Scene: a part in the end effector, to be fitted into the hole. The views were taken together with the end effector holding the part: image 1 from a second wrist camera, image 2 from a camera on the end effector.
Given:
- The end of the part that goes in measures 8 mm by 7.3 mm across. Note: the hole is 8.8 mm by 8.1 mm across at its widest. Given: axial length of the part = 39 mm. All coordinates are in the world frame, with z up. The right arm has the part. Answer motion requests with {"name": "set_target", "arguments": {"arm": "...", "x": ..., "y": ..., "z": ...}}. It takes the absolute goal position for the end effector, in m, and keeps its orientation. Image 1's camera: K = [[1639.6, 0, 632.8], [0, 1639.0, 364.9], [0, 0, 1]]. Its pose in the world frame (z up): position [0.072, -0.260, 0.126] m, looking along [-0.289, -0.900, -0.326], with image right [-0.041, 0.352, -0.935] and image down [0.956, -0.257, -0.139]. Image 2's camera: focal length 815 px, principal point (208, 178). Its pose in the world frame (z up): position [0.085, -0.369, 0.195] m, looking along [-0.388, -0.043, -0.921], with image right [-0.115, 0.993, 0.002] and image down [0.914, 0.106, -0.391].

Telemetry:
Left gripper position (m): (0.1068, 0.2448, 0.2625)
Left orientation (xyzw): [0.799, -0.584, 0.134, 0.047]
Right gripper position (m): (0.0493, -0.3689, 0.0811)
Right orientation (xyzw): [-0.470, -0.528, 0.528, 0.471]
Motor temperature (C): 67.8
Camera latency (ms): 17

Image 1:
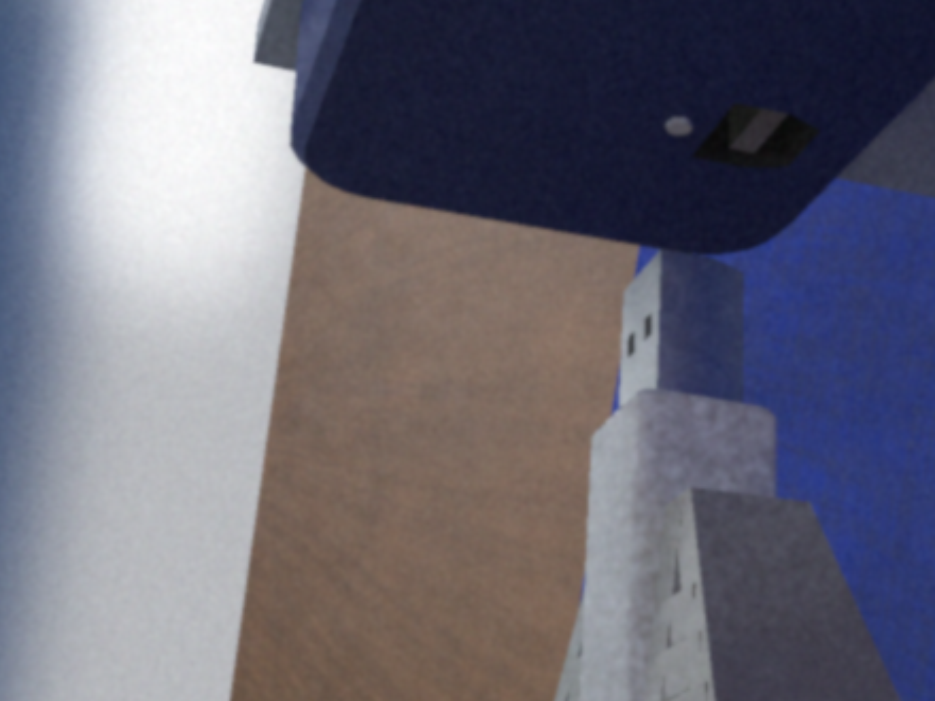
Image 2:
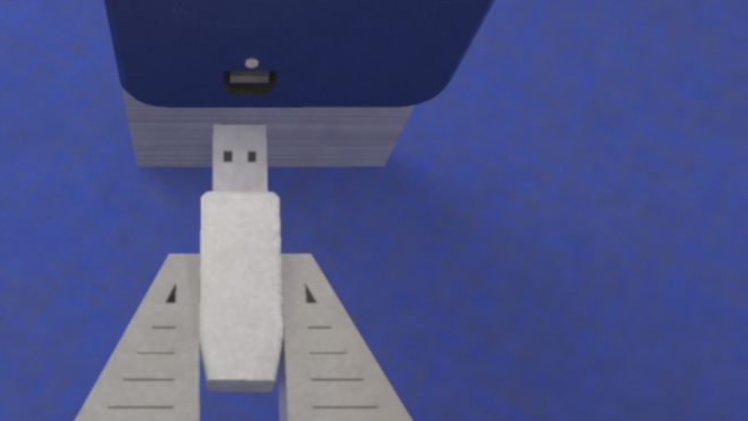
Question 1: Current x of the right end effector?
0.0493 m
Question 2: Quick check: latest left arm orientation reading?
[0.799, -0.584, 0.134, 0.047]
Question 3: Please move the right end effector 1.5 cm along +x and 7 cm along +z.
{"name": "set_target", "arguments": {"arm": "right", "x": 0.0643, "y": -0.3689, "z": 0.1511}}
